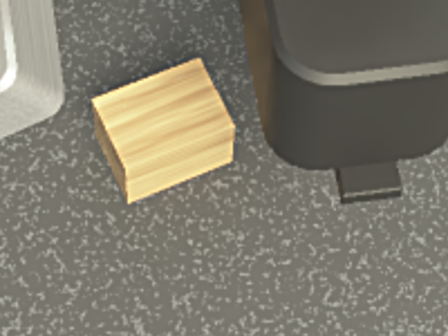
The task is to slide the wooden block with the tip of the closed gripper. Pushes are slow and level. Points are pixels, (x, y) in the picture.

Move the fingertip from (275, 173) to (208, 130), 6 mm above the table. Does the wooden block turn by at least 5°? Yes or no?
Yes
